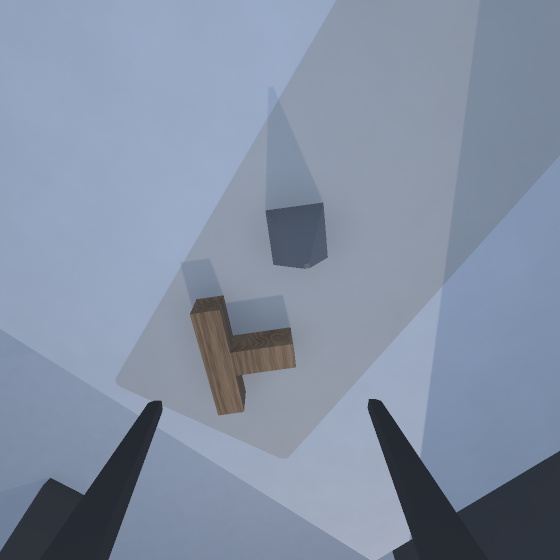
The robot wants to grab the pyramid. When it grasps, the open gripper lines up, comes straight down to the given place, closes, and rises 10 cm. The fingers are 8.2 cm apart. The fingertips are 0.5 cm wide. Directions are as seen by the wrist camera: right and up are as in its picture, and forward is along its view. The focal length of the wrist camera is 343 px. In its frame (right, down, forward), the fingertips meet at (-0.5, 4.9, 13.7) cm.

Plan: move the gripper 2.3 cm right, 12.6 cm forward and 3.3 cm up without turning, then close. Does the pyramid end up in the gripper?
No.
